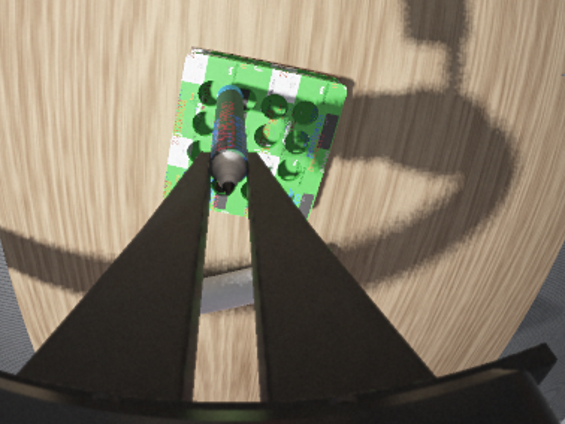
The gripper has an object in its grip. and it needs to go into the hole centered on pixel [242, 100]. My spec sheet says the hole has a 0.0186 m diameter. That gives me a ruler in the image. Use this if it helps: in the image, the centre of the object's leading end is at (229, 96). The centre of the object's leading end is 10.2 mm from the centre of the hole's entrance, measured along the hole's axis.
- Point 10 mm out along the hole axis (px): (242, 104)
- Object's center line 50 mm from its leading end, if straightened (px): (227, 119)
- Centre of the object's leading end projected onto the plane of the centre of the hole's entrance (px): (230, 92)

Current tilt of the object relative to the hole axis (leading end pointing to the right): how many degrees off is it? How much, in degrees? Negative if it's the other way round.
-2

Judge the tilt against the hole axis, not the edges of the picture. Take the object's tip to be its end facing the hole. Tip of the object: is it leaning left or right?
Left.

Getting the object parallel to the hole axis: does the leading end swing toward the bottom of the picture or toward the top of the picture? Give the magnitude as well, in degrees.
Down, 2°

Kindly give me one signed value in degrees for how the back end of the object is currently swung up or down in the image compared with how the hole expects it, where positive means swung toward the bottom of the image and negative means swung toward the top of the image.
+2°

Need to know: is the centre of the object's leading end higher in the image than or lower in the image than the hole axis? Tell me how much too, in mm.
Higher, 5 mm
